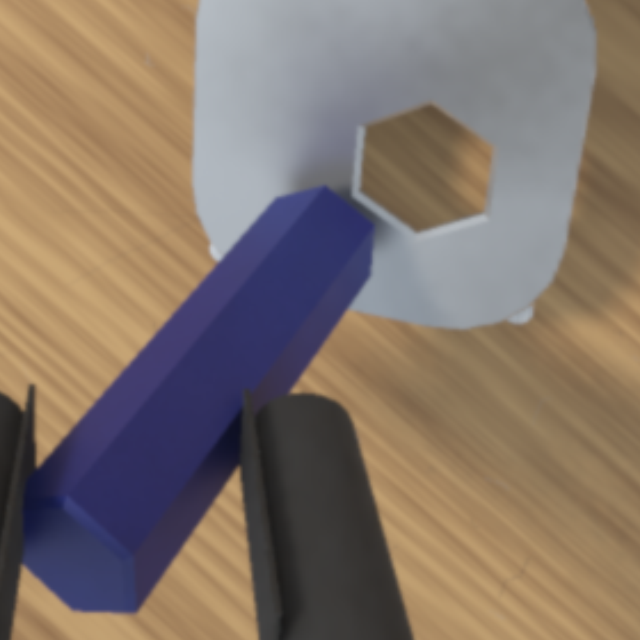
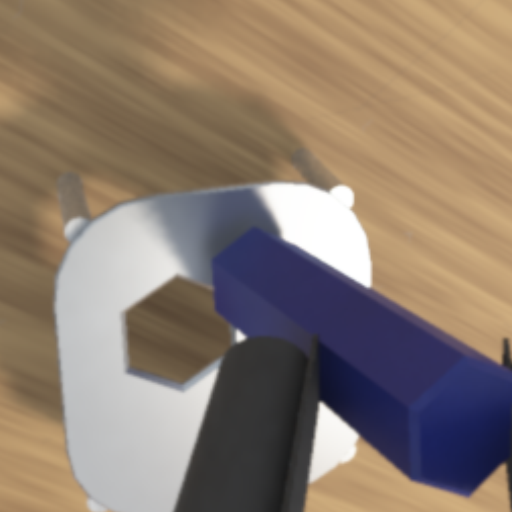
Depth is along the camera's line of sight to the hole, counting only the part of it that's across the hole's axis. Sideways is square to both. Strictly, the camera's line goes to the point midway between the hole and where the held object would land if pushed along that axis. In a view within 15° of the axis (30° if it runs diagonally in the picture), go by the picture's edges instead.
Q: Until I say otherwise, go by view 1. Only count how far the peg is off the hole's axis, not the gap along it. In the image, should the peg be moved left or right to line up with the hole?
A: Right
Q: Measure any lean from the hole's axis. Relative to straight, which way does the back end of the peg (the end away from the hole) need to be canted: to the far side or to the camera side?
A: Camera side
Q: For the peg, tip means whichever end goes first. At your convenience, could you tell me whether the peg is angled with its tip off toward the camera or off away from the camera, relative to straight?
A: Toward
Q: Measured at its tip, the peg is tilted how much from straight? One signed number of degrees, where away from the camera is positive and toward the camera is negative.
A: -8°
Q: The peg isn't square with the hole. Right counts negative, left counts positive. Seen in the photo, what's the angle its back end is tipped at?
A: 7°
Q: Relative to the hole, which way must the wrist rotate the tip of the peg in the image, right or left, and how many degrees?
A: Left, 7 degrees
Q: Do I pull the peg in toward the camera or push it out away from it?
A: Pull it in toward the camera, 15 mm.
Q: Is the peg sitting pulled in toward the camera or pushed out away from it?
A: Pushed out away from the camera, 15 mm.
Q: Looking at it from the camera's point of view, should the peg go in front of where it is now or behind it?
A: front
